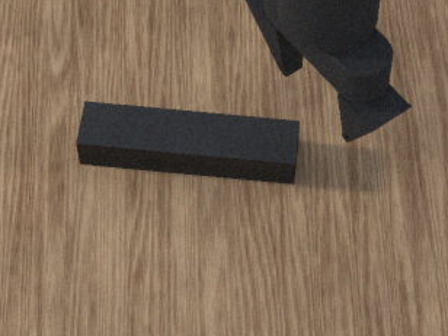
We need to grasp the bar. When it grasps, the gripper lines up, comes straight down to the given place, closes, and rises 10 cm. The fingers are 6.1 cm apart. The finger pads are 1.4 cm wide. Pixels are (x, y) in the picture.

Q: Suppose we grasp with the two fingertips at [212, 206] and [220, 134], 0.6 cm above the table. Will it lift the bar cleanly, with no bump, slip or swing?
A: No
